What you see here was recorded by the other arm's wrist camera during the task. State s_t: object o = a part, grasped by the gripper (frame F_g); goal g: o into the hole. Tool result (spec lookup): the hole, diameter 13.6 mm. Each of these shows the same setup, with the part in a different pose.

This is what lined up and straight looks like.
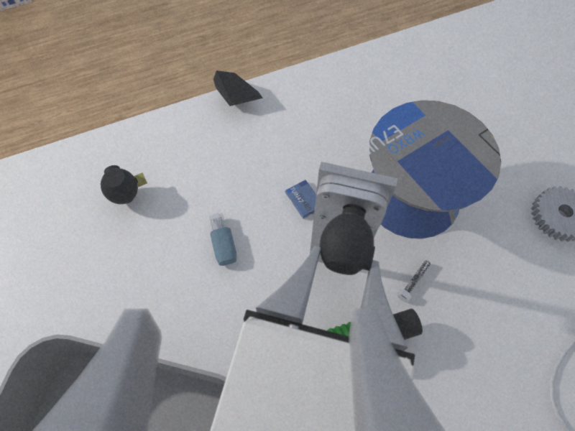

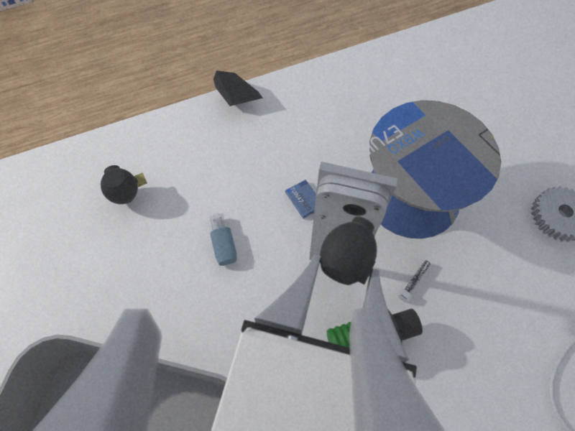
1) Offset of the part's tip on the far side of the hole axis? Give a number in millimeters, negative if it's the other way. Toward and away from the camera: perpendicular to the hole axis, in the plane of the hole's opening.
-2.6
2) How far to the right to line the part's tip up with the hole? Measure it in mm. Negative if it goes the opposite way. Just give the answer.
-6.7
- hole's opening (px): x=354, y=210
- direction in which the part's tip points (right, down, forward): [0.48, -0.79, 0.37]
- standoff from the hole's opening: 8.2 mm

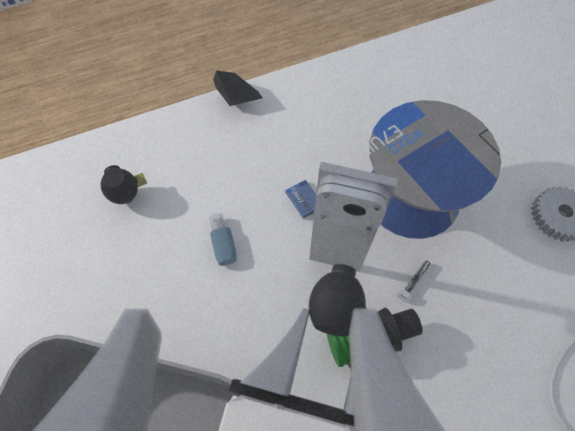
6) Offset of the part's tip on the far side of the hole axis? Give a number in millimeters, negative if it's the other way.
2.6
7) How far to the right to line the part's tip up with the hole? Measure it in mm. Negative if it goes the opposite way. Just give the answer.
-1.7
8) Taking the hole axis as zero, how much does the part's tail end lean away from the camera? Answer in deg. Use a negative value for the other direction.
0
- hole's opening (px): x=354, y=210
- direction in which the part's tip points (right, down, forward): [0.24, -0.88, 0.42]
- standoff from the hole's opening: 34.8 mm

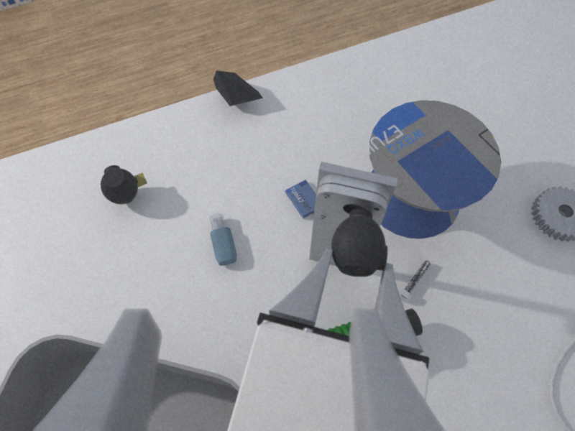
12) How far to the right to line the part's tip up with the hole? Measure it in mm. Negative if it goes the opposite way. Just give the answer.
-4.1
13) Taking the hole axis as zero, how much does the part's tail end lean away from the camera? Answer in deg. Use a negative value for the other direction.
0
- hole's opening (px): x=354, y=210
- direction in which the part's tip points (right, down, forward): [0.14, -0.89, 0.43]
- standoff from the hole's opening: 1.3 mm
